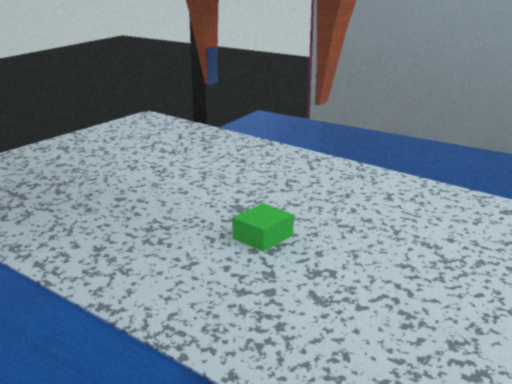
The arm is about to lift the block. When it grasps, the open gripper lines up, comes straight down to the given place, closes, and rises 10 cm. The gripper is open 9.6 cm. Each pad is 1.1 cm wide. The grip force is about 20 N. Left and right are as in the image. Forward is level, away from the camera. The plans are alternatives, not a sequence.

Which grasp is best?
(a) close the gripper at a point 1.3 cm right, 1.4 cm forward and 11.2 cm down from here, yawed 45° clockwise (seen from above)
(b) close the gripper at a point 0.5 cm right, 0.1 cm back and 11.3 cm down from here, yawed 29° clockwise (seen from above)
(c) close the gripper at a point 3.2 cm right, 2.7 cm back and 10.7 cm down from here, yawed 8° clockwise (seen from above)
(b)

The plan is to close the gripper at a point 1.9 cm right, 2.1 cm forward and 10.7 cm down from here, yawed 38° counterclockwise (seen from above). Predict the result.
It slips out as the fingers close.

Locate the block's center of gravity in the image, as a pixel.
(263, 226)

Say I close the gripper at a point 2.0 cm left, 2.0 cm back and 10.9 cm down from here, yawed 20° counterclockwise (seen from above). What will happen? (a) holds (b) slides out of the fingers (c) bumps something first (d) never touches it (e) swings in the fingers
b

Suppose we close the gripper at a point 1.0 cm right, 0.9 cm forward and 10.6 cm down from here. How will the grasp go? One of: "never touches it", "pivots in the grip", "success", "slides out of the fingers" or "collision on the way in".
success

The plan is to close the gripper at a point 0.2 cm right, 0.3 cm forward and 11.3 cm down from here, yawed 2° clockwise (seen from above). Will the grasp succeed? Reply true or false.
true

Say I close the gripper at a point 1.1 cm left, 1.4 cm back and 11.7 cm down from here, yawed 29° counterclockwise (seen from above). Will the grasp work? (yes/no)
no

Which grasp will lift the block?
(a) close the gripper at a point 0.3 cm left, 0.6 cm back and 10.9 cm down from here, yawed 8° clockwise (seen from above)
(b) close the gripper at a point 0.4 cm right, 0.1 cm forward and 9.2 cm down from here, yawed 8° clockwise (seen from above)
(a)

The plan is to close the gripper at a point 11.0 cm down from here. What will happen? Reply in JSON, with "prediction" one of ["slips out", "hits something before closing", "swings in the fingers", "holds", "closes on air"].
{"prediction": "holds"}
